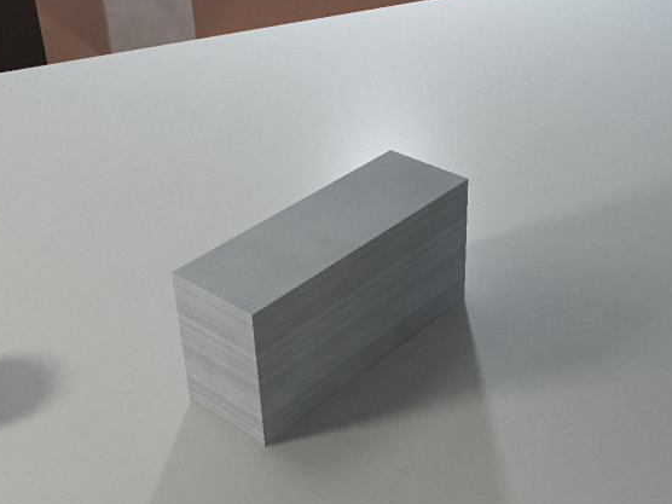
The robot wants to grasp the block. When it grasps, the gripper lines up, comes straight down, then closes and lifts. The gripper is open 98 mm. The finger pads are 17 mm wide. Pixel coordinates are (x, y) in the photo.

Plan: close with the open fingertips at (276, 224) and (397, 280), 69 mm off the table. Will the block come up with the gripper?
Yes.
